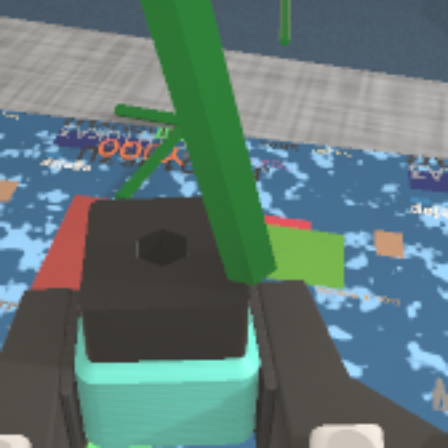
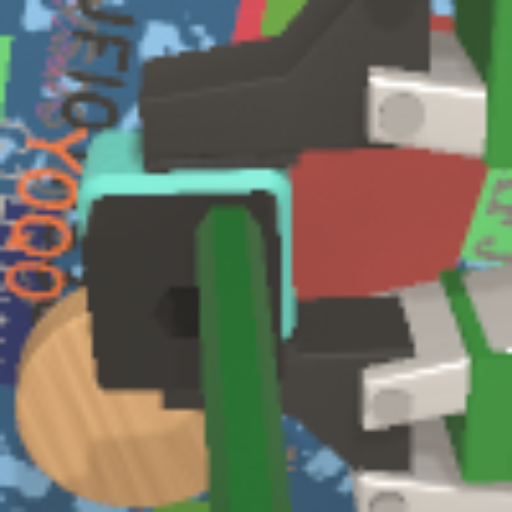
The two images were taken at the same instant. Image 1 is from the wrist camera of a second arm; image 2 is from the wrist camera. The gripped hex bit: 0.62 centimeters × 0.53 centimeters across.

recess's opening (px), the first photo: (162,247)
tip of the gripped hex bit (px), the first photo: (251,266)
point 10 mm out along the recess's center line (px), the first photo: (159,176)
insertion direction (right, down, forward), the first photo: [0.04, 0.83, 0.56]
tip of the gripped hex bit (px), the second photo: (228,226)
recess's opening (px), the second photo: (185,312)
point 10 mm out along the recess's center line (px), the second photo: (182,367)
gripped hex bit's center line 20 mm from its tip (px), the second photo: (240,383)
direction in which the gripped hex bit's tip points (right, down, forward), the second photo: [-0.06, -0.69, 0.72]
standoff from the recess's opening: 0.8 mm
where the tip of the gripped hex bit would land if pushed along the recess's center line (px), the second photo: (228,223)
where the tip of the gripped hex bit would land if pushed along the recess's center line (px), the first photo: (250,271)
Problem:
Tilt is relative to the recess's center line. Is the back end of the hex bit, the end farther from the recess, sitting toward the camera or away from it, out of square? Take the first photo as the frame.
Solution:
Toward the camera
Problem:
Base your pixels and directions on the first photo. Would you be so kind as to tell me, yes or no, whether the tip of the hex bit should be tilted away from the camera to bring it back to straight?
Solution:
No
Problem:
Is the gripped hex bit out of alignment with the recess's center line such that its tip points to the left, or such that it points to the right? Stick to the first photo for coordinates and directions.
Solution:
right
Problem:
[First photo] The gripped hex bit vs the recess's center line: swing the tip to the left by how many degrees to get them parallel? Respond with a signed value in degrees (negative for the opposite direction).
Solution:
+14
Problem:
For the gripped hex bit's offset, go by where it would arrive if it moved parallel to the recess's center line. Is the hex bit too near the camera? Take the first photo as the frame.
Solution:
Yes
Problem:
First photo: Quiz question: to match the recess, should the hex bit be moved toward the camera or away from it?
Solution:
Away from it
